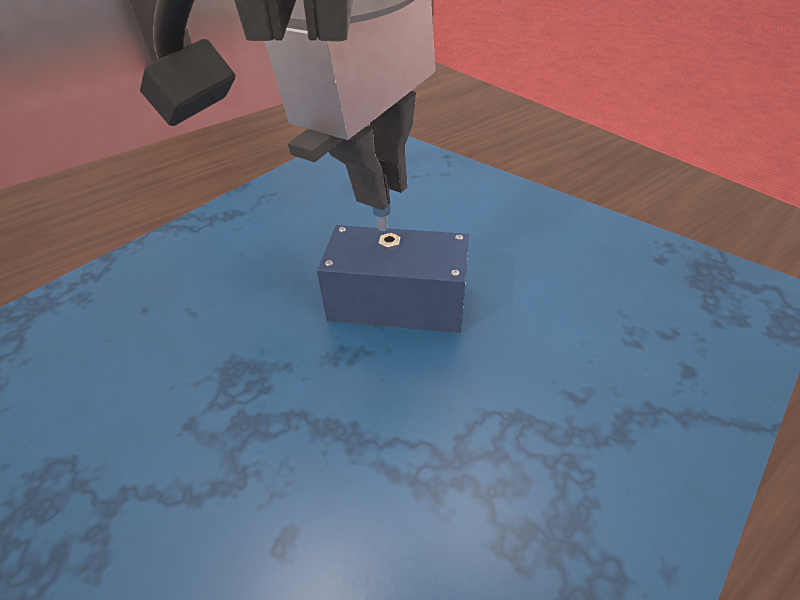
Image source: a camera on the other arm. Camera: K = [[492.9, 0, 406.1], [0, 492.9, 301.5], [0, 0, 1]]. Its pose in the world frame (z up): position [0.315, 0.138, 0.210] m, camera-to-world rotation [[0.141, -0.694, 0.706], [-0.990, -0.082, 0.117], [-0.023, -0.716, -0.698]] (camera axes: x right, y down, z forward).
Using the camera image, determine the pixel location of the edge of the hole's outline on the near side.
(389, 242)

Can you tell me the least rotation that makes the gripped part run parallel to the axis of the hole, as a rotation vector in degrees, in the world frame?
[0, 0, 0]

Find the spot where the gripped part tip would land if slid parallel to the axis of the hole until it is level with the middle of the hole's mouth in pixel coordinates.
(383, 243)

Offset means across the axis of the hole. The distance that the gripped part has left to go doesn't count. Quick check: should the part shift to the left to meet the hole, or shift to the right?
It should shift to the right.

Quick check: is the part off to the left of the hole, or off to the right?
It's off to the left.

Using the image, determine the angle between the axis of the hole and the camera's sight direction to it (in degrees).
53°

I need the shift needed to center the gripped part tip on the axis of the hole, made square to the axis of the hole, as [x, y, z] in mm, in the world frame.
[4.1, -2.4, 0.0]

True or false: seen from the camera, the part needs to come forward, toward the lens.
False

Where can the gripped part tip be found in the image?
(382, 229)

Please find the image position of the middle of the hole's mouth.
(389, 239)
